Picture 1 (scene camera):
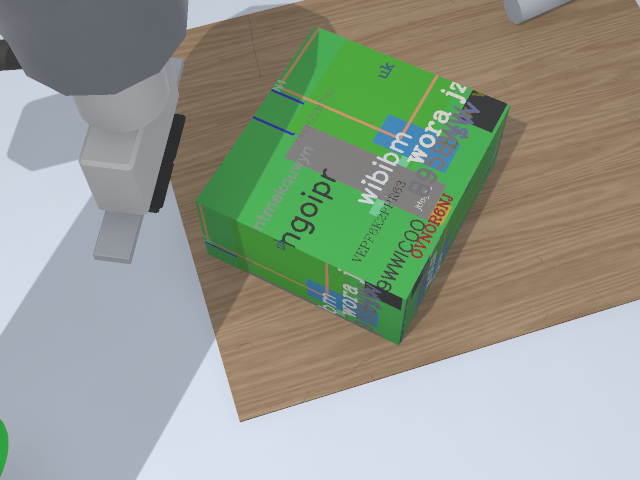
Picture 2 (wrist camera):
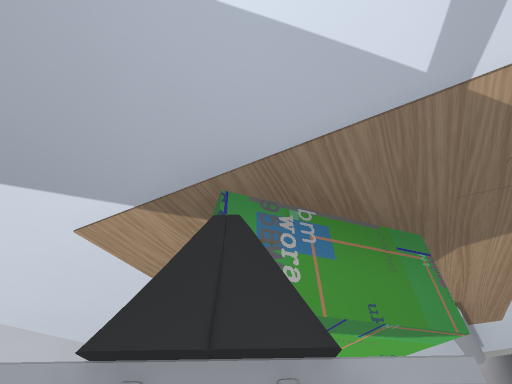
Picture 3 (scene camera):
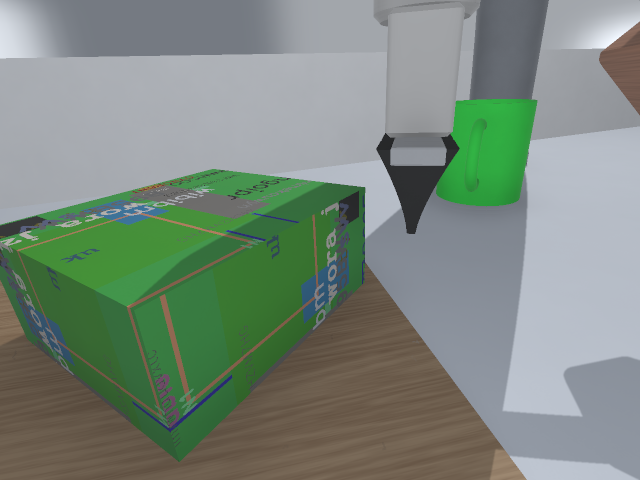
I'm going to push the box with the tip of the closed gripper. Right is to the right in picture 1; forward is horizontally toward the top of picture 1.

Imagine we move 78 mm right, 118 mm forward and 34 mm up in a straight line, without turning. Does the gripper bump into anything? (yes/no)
no
